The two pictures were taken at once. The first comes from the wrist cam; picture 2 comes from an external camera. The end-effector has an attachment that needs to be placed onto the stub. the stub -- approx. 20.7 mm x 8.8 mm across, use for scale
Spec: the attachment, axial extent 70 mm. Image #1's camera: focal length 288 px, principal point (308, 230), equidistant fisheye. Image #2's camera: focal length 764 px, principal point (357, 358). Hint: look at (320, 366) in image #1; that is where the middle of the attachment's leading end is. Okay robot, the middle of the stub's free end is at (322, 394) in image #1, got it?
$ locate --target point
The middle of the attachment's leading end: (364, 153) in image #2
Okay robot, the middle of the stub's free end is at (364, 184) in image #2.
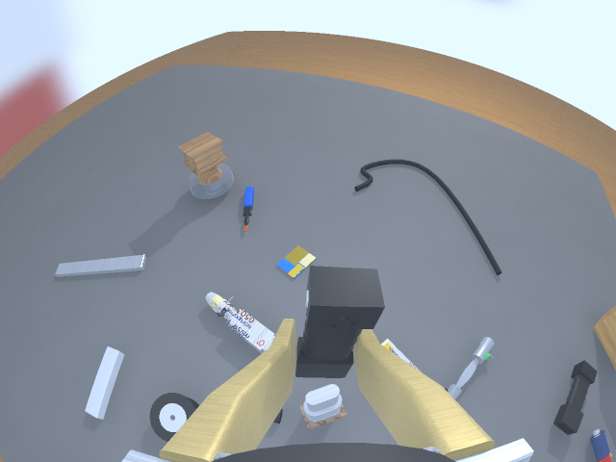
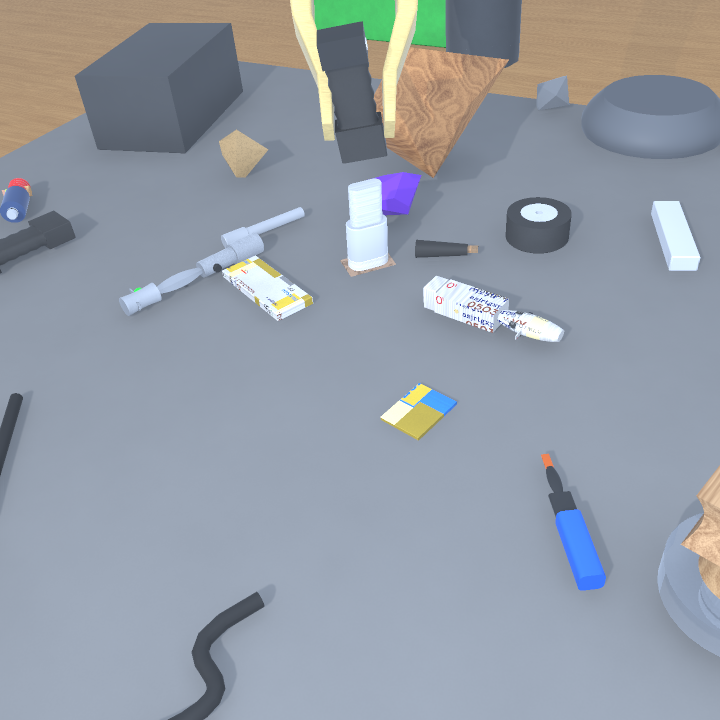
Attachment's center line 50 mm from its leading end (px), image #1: (336, 317)
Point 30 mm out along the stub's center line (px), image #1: (322, 381)
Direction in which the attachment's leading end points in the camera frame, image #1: [-0.09, 0.74, 0.66]
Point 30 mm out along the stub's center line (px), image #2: (362, 138)
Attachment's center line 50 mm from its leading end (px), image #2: (347, 70)
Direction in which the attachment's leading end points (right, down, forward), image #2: [0.18, 0.67, 0.72]
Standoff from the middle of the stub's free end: 26 mm
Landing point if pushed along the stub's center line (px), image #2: (366, 193)
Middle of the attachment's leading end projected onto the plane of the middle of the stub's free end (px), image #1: (321, 379)

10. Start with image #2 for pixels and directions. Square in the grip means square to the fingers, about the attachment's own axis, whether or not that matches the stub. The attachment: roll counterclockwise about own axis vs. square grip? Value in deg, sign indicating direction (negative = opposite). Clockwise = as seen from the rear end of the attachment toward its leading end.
0

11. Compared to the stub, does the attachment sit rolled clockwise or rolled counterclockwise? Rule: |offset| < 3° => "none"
Clockwise

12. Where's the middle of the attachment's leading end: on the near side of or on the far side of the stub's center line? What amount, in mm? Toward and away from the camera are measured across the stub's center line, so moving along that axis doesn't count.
Near side, 10 mm

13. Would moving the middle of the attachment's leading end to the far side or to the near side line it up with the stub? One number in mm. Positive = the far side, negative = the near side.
10

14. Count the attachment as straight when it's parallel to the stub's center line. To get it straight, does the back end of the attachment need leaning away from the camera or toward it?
Away from the camera

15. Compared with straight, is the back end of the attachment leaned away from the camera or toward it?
Toward the camera

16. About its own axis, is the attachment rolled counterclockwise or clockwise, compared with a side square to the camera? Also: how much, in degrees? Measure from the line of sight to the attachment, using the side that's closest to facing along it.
Clockwise, 5°

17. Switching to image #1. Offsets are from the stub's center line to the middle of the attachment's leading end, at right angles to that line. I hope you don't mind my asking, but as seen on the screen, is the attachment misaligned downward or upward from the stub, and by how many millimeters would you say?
Upward, 10 mm

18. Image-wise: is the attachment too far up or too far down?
Too far up
